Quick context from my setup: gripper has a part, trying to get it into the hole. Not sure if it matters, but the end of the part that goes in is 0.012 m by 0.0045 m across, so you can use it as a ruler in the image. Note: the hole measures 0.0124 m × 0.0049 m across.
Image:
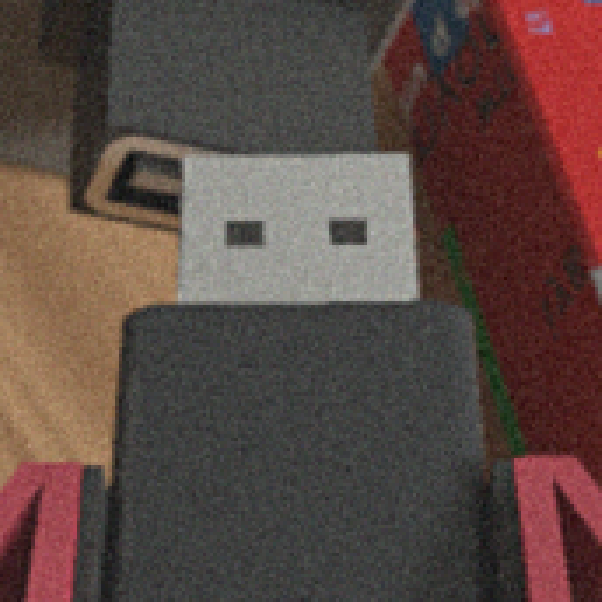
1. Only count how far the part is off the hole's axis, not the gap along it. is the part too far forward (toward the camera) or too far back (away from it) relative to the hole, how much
too far forward, 3.5 mm
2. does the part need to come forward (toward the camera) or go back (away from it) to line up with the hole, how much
back, 3.5 mm
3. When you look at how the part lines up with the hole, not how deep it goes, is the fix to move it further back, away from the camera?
Yes
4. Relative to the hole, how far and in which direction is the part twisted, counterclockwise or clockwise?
It's twisted 20° counterclockwise.
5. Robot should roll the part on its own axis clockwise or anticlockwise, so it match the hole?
clockwise
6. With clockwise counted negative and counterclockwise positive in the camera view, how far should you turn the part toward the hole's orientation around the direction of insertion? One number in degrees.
-20°
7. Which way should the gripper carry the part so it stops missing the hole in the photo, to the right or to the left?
It should carry it to the left.
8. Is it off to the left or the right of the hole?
right
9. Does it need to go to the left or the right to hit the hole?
left
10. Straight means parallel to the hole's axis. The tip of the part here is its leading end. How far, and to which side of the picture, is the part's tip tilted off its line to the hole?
2° to the right
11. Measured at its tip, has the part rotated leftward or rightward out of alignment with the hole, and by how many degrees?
Rightward, 2°
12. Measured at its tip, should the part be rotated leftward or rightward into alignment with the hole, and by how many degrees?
Leftward, 2°
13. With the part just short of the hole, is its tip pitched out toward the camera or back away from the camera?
Back away from the camera
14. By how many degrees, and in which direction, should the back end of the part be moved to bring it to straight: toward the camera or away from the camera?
3°, away from the camera
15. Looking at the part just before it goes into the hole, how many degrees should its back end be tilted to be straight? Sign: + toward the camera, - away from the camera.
-3°
